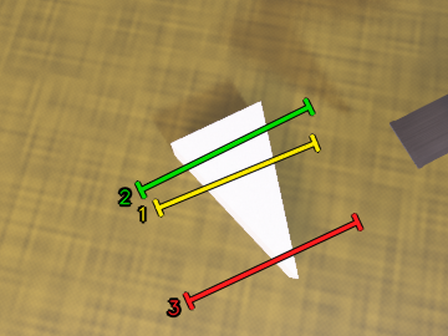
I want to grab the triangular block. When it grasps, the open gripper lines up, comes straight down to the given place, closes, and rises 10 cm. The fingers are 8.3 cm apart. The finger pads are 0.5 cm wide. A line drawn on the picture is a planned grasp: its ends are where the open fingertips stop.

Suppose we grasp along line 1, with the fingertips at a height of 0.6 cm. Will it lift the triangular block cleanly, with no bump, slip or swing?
Yes
